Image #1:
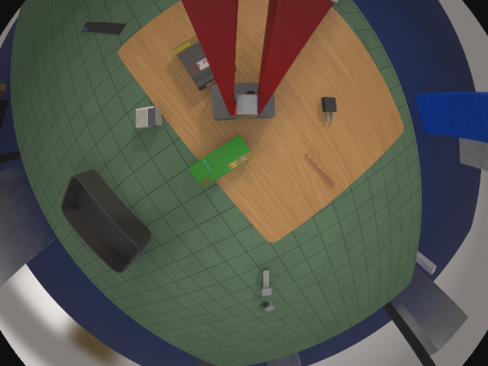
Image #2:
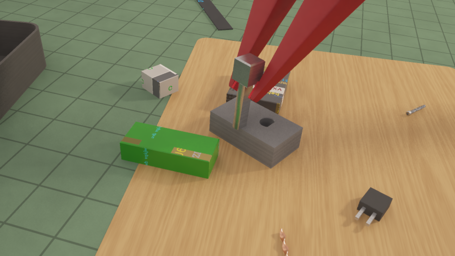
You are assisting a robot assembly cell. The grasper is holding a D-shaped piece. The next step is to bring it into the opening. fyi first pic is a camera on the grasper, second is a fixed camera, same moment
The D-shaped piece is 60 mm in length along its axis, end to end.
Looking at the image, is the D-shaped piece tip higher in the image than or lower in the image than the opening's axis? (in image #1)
Lower
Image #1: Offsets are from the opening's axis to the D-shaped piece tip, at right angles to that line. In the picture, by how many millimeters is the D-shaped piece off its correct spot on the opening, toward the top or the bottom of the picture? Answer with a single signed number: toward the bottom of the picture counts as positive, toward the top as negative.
+23 mm
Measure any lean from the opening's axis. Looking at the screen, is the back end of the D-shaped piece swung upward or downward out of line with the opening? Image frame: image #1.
upward
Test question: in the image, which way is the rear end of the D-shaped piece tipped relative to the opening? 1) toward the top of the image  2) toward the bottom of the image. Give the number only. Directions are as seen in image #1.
1
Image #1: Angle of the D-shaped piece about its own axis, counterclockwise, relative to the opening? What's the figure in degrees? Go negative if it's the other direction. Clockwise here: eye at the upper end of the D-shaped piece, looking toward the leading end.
-3
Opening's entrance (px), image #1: [251, 96]
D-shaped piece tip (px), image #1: [242, 116]
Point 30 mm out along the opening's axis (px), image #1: [254, 89]
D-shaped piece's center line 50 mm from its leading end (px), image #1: [246, 106]
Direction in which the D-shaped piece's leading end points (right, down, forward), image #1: [-0.08, -0.22, 0.97]
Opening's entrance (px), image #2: [267, 121]
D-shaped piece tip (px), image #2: [239, 126]
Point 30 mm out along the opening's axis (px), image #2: [272, 90]
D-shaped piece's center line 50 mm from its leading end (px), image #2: [248, 70]
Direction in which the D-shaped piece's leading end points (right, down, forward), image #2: [-0.11, 0.81, 0.57]
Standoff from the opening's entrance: 0 mm
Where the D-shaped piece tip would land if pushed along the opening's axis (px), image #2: [239, 126]
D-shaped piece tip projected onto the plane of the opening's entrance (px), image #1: [242, 116]
